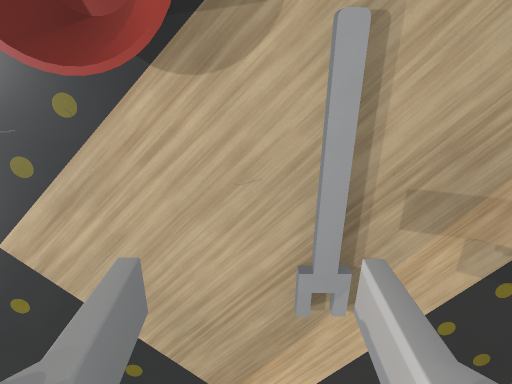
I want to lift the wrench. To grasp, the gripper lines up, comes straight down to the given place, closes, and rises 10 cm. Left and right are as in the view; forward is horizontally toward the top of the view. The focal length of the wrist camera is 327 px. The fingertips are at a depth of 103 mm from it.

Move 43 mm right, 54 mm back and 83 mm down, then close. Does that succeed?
Yes
